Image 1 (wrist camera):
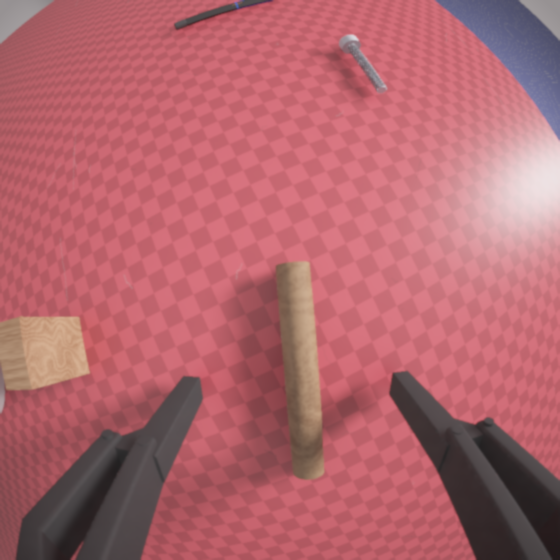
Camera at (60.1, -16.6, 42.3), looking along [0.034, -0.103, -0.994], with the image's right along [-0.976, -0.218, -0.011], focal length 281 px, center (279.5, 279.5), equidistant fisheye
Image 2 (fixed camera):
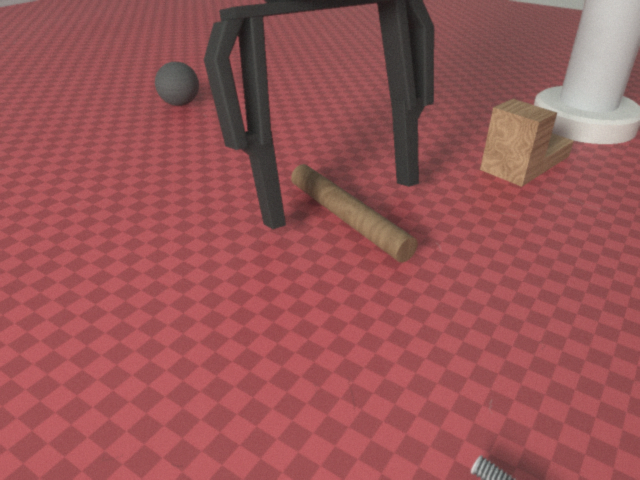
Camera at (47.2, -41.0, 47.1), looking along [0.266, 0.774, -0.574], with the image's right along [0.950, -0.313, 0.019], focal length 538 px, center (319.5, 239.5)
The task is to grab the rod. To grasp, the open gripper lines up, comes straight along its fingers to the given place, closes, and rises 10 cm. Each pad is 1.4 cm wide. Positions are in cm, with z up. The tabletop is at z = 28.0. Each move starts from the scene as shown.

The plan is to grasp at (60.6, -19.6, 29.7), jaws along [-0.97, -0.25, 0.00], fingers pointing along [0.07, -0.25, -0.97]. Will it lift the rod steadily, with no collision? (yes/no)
no

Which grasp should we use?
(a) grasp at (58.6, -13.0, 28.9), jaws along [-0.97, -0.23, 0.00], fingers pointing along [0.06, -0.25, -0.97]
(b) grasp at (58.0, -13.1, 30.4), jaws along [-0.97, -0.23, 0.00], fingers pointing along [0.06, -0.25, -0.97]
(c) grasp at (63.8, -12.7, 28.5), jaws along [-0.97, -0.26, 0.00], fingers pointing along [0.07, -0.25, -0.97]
(a)

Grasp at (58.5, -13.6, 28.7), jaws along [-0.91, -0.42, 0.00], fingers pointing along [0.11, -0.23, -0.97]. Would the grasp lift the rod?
Yes.

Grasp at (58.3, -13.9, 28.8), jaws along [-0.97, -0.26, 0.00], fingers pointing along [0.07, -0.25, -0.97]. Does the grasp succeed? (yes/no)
yes

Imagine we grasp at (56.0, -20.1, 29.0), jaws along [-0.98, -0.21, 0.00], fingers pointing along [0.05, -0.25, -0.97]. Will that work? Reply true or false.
false

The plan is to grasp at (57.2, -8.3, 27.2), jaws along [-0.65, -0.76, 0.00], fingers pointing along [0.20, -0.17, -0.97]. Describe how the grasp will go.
A finger hits the table on the way in.

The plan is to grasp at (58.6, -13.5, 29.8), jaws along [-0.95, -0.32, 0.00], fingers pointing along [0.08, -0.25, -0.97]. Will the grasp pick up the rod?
No
